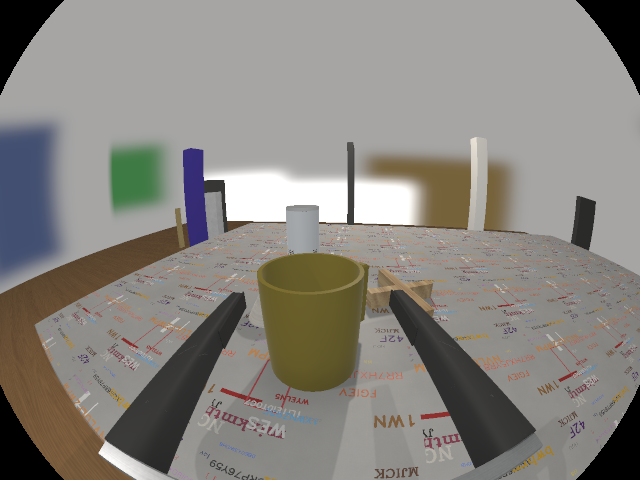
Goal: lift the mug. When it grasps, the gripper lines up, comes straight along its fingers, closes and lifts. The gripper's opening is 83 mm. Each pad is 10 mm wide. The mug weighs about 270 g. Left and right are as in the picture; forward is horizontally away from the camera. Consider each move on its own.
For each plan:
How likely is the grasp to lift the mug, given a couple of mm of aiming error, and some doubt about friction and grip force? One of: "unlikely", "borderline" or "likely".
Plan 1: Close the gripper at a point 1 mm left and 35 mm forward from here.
unlikely
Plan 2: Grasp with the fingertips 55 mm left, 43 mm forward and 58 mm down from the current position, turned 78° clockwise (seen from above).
unlikely
